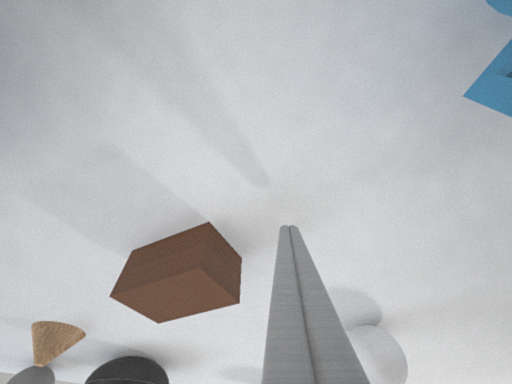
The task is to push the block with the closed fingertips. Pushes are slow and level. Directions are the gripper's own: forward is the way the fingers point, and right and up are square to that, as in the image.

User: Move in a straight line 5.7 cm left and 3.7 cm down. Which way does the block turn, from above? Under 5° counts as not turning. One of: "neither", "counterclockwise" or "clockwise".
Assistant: neither
